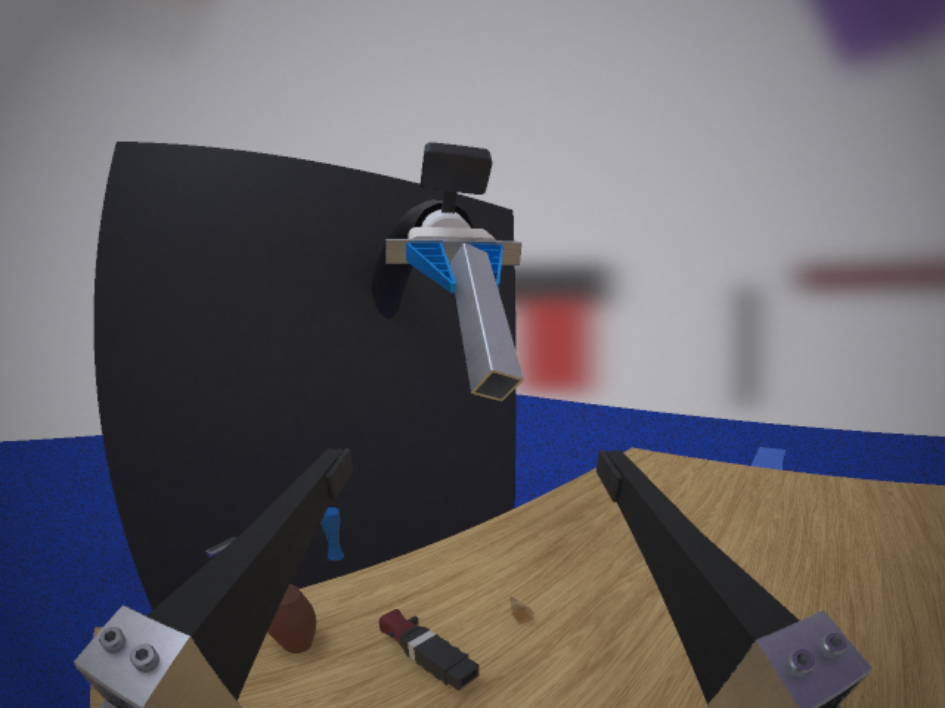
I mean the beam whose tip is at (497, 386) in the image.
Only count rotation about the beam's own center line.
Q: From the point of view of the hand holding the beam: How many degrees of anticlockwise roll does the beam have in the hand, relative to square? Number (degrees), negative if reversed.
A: 25
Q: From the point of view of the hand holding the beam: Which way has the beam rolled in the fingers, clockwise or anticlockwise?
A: anticlockwise
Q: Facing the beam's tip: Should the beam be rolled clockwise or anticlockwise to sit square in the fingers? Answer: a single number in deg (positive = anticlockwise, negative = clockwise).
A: 25
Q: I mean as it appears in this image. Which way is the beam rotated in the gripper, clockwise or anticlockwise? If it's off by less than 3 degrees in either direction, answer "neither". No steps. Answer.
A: clockwise
